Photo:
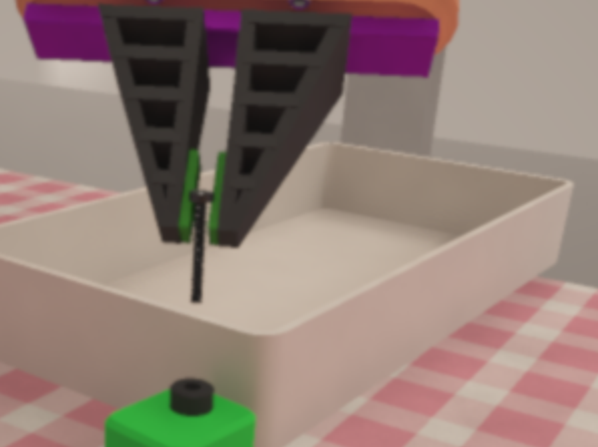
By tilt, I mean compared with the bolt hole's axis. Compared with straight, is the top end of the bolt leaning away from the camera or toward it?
Away
